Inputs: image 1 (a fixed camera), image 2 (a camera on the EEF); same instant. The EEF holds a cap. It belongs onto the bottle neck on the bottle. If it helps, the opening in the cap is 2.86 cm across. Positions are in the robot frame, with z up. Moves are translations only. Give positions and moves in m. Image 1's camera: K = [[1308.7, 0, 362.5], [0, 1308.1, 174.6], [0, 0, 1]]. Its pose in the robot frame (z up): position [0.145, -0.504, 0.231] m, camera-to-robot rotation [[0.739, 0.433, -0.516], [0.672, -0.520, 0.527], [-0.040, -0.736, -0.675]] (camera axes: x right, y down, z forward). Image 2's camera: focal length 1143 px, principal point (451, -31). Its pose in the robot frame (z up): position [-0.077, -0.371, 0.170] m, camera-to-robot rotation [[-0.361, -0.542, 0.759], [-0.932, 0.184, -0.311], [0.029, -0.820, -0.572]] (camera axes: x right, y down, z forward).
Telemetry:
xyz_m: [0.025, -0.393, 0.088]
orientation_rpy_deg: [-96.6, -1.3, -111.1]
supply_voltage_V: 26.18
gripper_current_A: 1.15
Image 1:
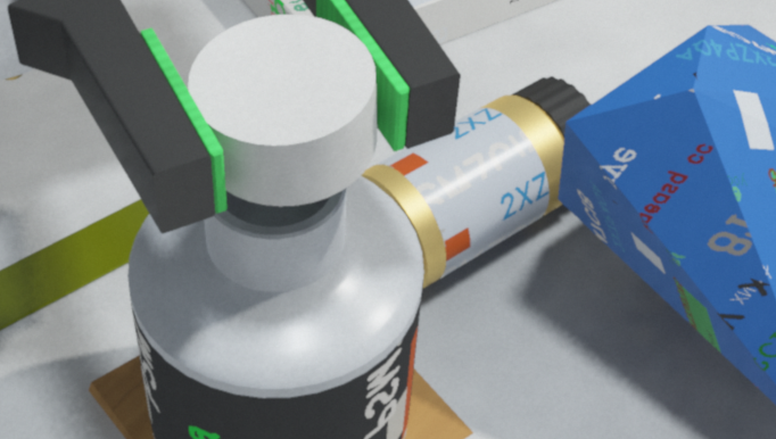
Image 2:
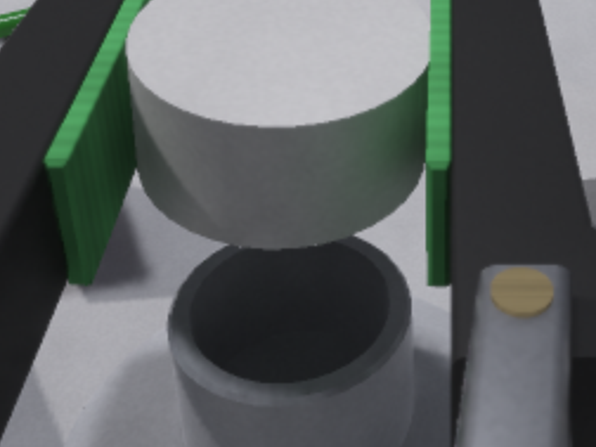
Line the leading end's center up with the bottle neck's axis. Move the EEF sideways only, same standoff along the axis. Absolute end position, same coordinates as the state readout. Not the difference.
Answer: [0.019, -0.391, 0.089]
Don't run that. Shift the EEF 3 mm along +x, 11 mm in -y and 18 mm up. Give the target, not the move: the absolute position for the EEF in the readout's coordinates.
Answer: [0.028, -0.404, 0.106]
